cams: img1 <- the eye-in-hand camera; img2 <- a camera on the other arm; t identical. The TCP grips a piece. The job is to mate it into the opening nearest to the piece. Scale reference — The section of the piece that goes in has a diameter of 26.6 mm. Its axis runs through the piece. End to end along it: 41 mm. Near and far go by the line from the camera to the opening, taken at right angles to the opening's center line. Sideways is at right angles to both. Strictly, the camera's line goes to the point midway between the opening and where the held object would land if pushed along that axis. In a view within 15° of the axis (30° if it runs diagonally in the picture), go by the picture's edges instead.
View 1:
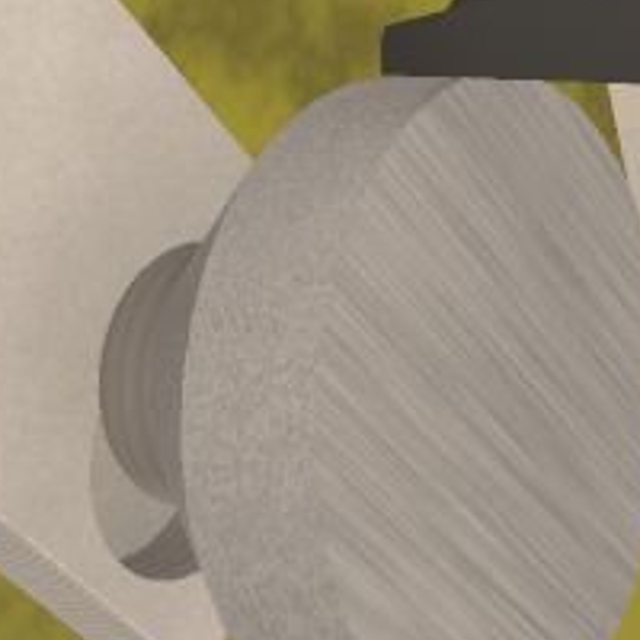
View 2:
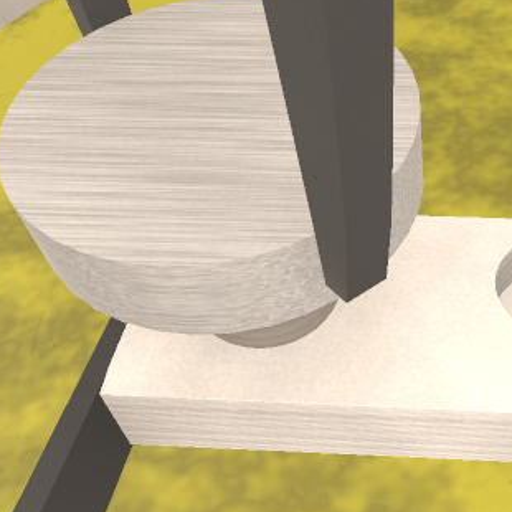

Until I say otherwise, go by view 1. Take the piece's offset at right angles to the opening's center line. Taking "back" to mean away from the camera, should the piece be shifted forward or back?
back
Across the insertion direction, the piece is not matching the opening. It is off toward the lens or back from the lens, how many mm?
Toward the lens, 3.0 mm.
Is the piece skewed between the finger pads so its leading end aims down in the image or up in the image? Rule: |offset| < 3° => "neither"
down
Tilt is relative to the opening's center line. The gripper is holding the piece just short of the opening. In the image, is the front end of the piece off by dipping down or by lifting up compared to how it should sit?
down
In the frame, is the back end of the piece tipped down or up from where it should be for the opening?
up
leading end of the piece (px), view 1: (187, 370)
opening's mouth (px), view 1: (186, 445)
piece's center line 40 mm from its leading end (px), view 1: (513, 393)
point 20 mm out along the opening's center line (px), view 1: (334, 473)
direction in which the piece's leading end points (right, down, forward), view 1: [-0.81, 0.10, 0.57]
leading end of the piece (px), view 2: (269, 291)
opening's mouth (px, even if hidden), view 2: (246, 271)
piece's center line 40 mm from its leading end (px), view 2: (215, 113)
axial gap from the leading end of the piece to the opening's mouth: 0.9 mm
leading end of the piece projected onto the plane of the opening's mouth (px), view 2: (270, 294)
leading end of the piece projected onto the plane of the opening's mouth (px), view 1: (181, 369)
